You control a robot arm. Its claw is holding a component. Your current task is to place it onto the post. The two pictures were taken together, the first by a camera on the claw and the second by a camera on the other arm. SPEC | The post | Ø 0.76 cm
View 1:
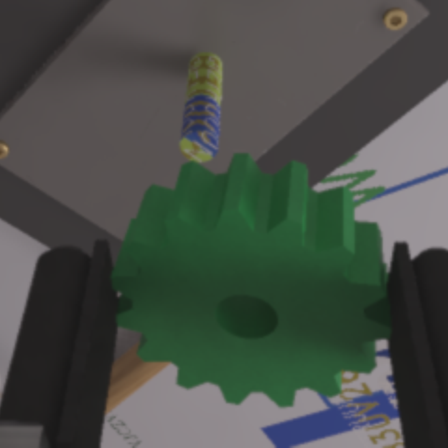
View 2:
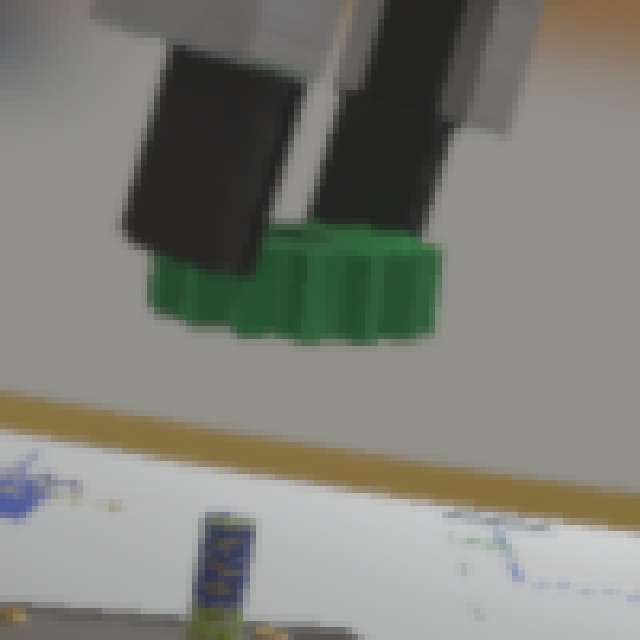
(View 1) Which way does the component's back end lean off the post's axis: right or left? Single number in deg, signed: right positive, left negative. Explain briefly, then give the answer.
Leading end at (255, 255)
10 mm back along its center line: (247, 306)
If it were straight, that would be at (255, 307)
The difference has a component of 7.9 px left
At about 6.71 px/mm, that's 7.9 / 6.71 = 1.2 mm
Its back end leans asin(1.2 / 10) = 7° that way, so its leading end points right
Answer: -7

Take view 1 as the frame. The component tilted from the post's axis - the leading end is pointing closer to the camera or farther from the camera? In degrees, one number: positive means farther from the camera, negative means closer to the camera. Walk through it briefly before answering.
If it were straight, the component would be seen about 48° from end-on
It's seen about 47° from end-on
Its back end leans 48 - 47 = 1° closer to the camera, so its leading end points farther from the camera
Answer: 1

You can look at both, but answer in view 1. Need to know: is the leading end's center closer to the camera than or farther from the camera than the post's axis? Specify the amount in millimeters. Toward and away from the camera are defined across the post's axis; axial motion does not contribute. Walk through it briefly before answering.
View 1: leading end at (255, 255), post at (199, 147)
View 2: leading end at (291, 317), post at (230, 519)
Let g be the gap along the axis, d the offset away from view 1's camera, and s the offset to the right in view 1
s ≈ 10.6 mm
In view 1 it looks 16.2 mm out along the axis: 0.64 g + 0.77 d - 0.04 s = 16.2
In view 2 it looks 29.7 mm out along the axis: 0.98 g - 0.11 d + 0.17 s = 29.7
Solving: g = 28.3 mm, d = -1.9 mm
Answer: 1.9 mm closer

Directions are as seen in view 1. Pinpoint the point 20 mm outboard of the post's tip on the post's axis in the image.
(192, 222)

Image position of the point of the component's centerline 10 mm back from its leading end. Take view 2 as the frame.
(297, 248)

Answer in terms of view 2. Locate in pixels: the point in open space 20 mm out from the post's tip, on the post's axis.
(253, 377)

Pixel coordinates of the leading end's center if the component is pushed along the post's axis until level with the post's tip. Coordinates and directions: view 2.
(260, 509)

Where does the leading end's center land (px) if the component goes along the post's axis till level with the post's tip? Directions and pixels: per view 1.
(253, 141)

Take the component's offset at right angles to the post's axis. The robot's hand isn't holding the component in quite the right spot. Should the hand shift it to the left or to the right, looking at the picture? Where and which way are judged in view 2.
It should shift it to the left.

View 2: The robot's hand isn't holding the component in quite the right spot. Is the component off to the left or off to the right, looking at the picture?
It's off to the right.
